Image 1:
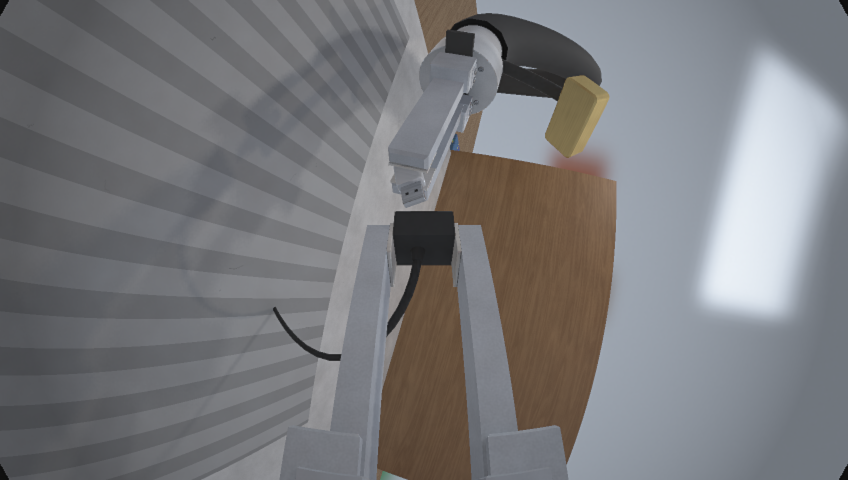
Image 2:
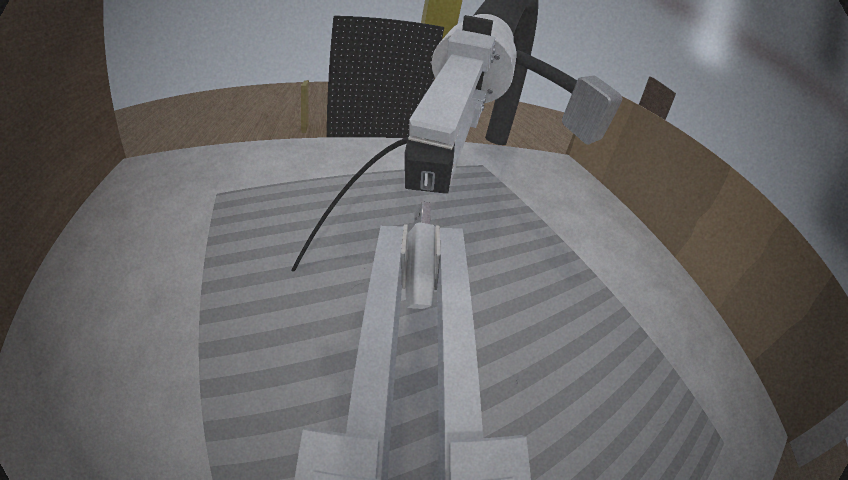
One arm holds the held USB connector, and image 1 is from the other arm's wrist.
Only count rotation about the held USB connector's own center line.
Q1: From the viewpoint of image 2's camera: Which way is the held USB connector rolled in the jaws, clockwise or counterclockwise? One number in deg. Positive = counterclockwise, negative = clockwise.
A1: -18.6
